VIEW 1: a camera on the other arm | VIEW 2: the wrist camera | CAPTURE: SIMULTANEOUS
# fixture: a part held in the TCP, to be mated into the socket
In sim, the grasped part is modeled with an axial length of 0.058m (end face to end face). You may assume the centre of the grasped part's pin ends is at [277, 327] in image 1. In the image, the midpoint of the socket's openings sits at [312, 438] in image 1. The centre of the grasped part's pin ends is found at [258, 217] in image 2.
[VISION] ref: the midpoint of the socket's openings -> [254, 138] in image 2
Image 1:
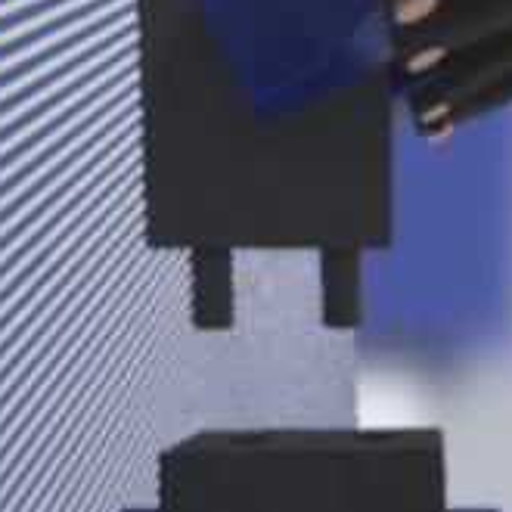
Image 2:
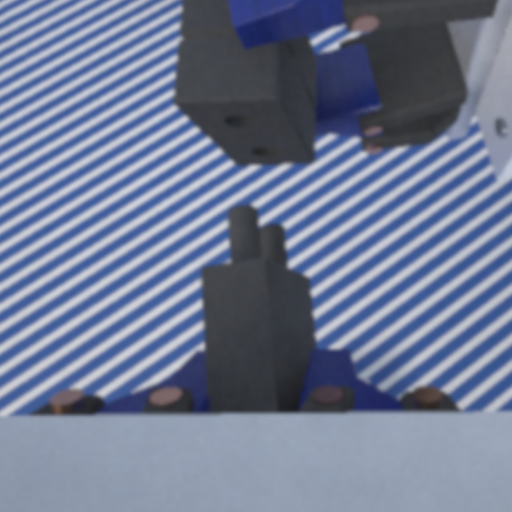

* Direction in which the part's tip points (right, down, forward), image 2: [-0.14, -0.95, 0.28]
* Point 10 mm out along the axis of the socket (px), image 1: [312, 367]
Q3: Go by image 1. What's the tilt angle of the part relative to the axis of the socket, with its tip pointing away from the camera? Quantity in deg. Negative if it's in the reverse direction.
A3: 7
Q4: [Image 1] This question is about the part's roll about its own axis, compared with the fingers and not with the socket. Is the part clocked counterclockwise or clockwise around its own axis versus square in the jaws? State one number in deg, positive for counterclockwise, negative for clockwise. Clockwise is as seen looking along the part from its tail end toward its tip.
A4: 7
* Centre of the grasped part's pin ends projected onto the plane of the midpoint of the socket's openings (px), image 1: [278, 439]
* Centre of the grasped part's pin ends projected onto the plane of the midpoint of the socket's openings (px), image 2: [261, 146]
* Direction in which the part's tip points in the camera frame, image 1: [0.00, 1.00, 0.09]
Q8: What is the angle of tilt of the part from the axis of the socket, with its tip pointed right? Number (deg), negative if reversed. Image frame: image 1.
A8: 1
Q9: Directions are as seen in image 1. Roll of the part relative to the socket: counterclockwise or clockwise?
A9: Counterclockwise
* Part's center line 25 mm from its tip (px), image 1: [274, 148]
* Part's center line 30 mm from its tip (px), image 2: [270, 368]
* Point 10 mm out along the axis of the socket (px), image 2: [251, 184]
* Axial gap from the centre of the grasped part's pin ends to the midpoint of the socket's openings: 15.7 mm
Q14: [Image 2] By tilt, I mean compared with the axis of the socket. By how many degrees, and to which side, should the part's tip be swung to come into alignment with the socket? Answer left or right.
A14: 7 degrees, right
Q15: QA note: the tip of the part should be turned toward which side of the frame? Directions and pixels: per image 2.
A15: Right
